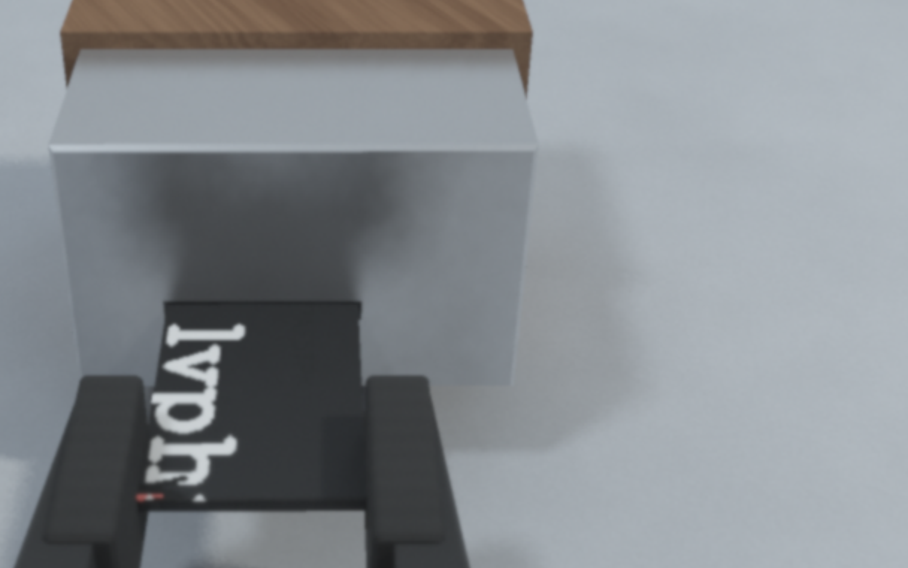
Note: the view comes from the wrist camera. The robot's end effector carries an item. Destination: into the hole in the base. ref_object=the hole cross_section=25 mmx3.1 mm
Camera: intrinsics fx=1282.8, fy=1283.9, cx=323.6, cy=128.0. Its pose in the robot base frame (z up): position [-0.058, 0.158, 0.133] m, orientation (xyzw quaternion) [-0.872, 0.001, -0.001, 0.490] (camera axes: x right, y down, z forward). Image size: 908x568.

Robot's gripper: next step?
It's lined up and straight, so slide it straight in.

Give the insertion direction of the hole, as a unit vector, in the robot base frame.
[0.00, 1.00, 0.00]

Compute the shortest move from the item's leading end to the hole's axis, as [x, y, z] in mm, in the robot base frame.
[-0.1, 0.0, -0.2]

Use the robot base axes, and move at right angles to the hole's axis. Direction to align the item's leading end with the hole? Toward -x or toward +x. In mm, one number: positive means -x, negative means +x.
0.1

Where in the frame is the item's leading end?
[263, 309]

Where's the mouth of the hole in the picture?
[262, 310]

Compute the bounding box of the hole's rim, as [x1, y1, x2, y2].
[162, 300, 362, 320]

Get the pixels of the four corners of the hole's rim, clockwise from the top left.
[162, 301], [362, 300], [361, 319], [164, 320]

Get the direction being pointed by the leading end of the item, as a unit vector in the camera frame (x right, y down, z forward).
[-0.01, -0.52, 0.85]

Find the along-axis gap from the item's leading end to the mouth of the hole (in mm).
0.2

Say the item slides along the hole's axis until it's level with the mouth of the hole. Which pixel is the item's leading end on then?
[263, 309]

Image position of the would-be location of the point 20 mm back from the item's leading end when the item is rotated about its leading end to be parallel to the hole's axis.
[256, 423]
